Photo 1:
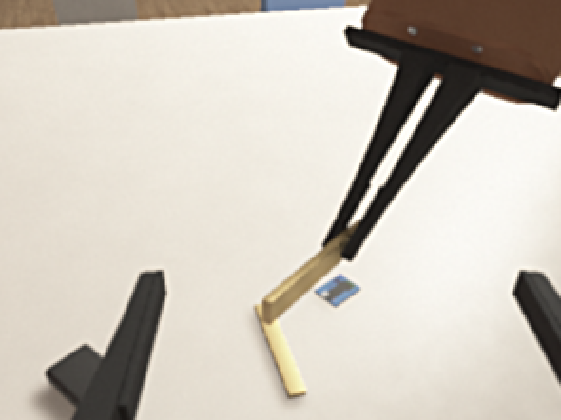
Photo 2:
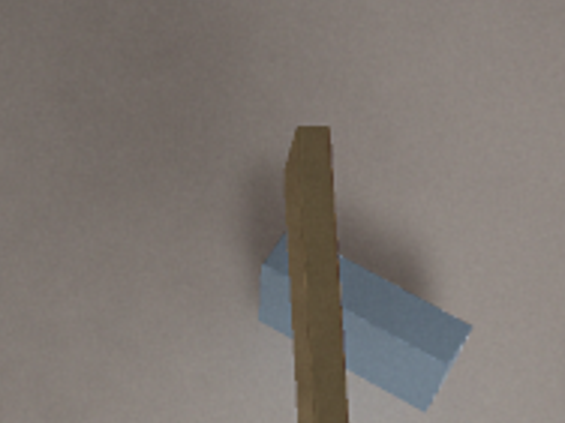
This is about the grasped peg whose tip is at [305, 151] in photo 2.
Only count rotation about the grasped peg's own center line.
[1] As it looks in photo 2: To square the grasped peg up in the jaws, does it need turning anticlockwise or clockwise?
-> anticlockwise
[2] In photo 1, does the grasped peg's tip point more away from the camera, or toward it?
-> toward
